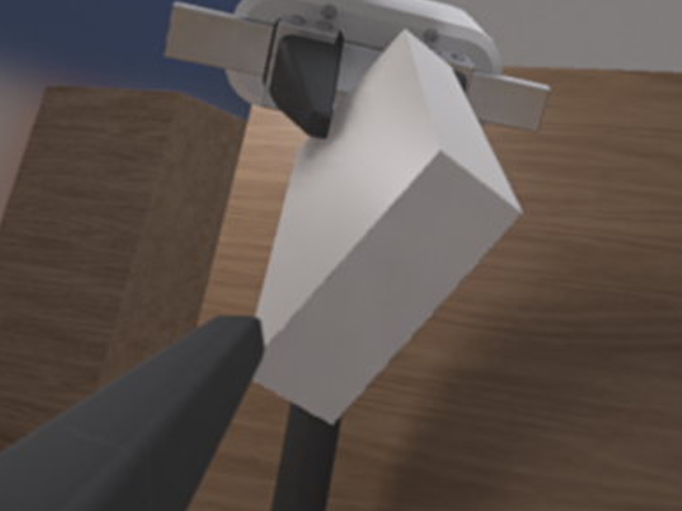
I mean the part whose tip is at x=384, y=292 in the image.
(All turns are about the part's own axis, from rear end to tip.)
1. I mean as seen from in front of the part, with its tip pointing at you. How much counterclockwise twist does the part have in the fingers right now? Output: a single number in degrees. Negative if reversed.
-27.0

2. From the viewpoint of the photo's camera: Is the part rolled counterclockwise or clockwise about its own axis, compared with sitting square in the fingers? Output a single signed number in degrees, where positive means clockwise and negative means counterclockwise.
27.0

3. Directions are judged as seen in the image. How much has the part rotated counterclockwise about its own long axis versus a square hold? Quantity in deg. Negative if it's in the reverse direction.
-27.0

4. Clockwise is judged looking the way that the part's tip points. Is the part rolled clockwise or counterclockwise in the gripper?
Counterclockwise
